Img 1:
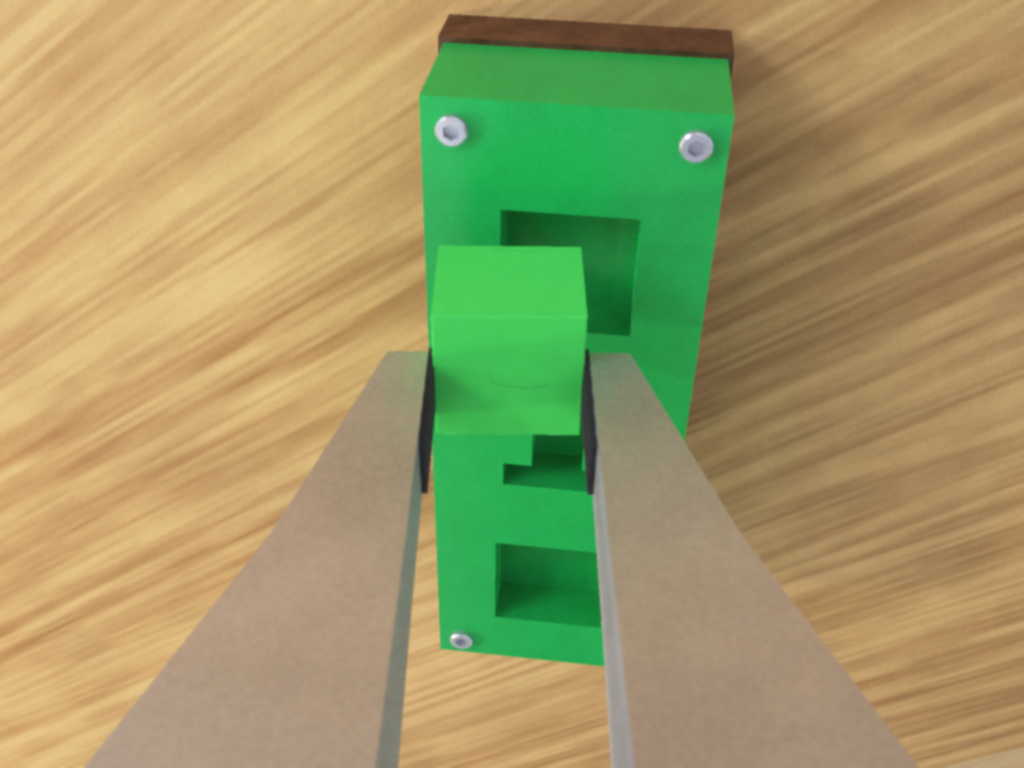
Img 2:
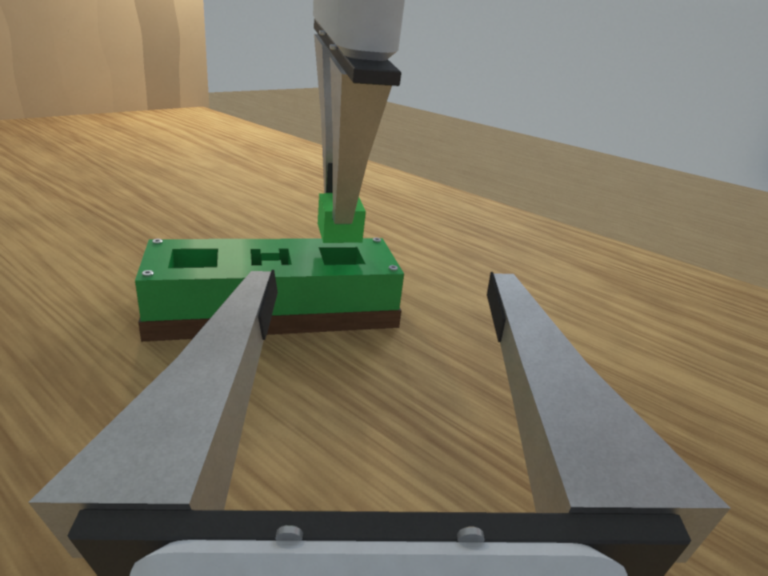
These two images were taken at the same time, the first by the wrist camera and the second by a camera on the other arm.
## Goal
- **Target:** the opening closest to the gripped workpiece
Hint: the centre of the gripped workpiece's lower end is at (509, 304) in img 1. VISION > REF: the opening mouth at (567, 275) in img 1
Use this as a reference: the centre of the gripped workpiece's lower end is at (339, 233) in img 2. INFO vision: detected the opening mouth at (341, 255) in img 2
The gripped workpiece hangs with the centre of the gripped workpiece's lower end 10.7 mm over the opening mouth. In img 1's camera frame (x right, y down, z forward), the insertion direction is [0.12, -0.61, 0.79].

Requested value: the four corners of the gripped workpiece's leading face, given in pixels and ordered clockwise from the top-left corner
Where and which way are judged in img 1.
(438, 245), (580, 246), (574, 360), (442, 358)
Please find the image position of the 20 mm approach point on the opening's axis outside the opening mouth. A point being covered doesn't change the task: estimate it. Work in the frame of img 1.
(558, 338)
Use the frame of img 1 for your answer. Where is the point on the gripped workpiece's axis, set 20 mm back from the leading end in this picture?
(508, 375)
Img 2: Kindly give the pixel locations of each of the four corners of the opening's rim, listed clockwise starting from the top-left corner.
(318, 247), (357, 246), (365, 264), (324, 265)
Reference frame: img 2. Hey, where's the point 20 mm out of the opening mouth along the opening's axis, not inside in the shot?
(343, 224)
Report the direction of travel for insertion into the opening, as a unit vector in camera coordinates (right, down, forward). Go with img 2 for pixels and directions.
[-0.10, 0.87, 0.47]
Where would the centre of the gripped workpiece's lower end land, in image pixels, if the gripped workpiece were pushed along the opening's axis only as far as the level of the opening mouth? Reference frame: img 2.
(338, 249)
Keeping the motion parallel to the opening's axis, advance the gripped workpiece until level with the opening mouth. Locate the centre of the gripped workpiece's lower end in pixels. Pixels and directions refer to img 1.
(516, 272)
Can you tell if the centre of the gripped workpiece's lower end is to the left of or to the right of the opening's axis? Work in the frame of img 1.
Left
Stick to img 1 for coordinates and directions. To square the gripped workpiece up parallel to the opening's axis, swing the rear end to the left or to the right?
Left
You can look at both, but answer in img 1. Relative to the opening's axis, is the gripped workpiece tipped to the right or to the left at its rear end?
Right
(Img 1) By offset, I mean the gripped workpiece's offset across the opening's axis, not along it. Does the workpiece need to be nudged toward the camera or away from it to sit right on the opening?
Toward it
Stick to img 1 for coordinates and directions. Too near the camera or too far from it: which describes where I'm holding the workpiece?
Too far from it.
